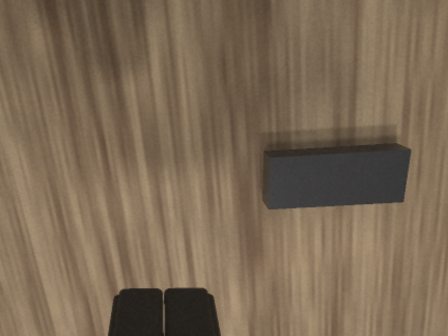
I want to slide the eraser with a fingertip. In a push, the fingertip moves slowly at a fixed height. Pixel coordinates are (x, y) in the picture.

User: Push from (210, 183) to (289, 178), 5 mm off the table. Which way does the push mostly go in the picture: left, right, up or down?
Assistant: right

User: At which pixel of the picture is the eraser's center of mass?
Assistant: (332, 176)

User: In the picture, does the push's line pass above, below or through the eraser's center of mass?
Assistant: Through it

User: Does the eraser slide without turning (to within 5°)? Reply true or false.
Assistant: true
